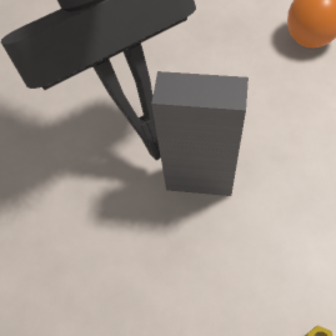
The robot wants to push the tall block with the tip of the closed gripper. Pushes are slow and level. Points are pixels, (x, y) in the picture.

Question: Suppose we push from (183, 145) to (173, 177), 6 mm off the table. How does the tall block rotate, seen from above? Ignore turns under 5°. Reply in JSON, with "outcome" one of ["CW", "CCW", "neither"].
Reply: {"outcome": "CCW"}
